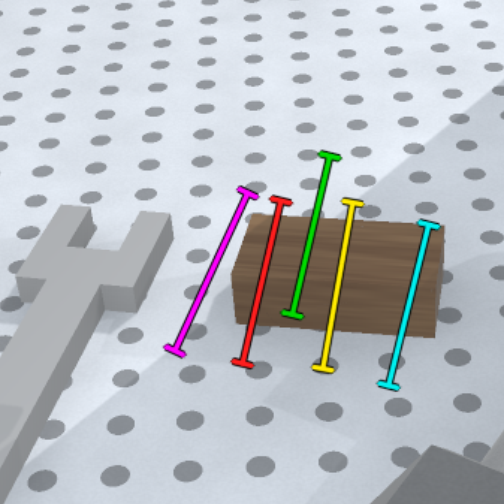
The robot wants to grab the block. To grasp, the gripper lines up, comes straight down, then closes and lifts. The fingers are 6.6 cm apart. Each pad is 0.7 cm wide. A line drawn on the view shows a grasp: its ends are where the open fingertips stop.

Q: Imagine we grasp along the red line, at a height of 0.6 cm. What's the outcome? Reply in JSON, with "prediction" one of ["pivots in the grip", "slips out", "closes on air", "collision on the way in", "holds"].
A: {"prediction": "holds"}
